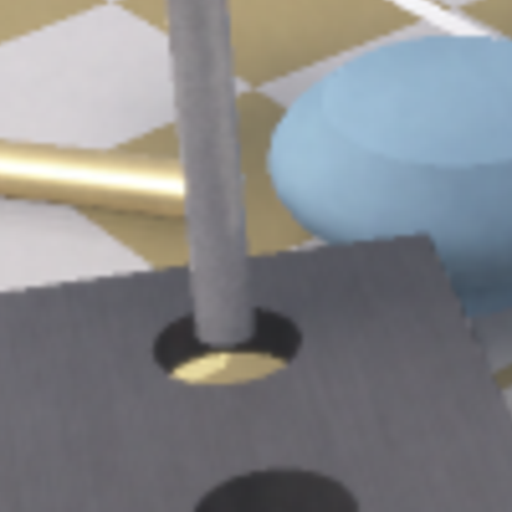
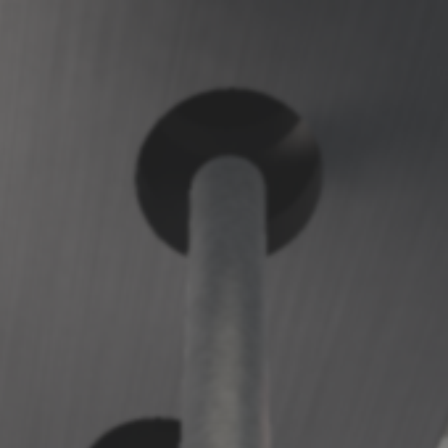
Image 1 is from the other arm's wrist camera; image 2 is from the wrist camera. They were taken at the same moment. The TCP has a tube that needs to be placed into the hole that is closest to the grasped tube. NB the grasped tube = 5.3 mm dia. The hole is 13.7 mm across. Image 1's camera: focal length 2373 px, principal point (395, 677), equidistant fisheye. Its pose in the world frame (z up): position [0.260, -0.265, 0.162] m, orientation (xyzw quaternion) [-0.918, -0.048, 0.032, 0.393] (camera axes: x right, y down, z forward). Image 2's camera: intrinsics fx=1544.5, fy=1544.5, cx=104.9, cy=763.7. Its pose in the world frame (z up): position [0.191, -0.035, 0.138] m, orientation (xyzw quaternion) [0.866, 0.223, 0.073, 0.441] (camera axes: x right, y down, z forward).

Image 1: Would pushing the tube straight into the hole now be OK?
Yes. It's lined up and straight, so push it straight in.
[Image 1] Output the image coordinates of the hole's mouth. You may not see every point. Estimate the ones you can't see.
(226, 343)
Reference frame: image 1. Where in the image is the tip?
(225, 331)
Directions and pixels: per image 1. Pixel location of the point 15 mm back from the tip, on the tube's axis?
(212, 184)
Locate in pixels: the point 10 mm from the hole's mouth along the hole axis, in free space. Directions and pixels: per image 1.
(218, 248)
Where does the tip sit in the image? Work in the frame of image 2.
(228, 190)
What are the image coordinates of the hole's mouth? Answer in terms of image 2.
(228, 180)
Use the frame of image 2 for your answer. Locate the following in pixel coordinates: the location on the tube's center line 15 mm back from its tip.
(226, 305)
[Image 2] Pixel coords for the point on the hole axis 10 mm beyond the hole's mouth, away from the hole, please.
(227, 253)
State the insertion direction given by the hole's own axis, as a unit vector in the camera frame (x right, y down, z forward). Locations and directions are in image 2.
[0.06, -0.75, 0.66]
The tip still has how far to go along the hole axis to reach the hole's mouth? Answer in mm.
1.4 mm
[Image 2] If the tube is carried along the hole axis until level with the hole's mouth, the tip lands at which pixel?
(228, 181)
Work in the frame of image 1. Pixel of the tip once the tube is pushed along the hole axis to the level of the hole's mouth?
(226, 344)
